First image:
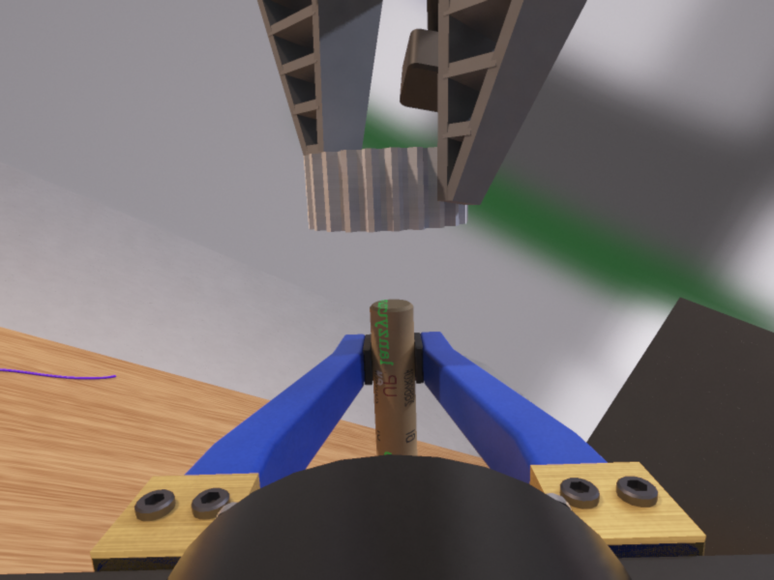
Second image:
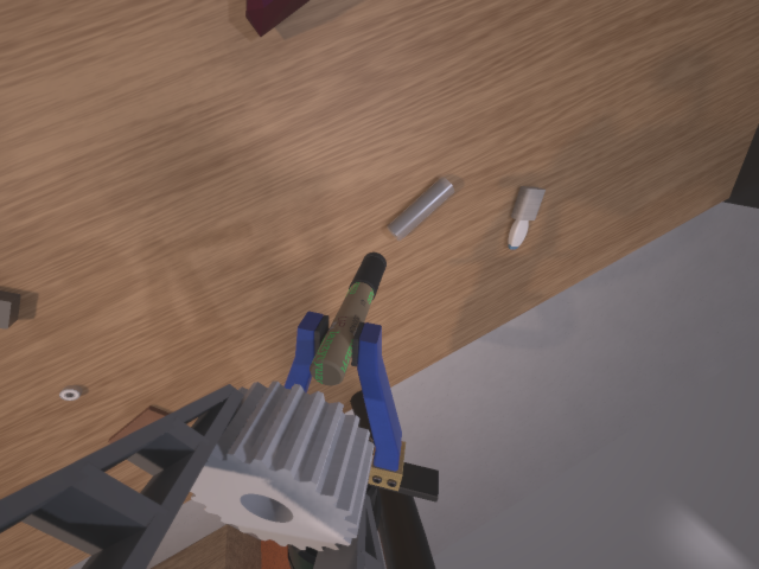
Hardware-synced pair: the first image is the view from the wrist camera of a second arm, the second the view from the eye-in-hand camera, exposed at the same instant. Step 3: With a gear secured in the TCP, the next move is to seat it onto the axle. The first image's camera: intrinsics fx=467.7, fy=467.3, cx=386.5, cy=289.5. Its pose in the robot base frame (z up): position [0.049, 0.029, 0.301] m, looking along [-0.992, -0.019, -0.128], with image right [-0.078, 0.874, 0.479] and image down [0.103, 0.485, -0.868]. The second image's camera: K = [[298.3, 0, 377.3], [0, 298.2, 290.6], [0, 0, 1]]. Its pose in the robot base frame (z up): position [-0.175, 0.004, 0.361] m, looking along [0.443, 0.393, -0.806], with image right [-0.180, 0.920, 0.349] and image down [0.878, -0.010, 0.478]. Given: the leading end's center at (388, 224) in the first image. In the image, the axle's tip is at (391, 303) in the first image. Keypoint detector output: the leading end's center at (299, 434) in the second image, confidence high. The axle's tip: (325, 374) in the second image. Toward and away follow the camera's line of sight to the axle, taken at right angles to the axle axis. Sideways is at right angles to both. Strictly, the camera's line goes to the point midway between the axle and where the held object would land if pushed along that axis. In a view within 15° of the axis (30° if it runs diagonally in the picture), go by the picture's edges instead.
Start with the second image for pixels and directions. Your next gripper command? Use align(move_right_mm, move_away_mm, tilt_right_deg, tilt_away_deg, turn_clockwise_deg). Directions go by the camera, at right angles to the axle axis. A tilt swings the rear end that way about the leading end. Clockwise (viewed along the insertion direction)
align(0.1, 0.0, 0, 0, 0)
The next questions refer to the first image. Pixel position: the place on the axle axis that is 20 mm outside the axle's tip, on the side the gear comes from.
(389, 239)
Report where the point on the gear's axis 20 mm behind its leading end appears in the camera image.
(385, 154)
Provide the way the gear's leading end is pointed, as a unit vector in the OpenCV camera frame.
[0.04, 0.98, 0.22]
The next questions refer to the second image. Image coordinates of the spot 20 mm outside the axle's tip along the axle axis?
(305, 421)
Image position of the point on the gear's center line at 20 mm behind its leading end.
(266, 508)
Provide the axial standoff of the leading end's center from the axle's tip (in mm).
24.5 mm
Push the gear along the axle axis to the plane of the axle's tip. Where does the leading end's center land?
(325, 374)
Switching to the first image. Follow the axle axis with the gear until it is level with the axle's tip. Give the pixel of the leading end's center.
(391, 303)
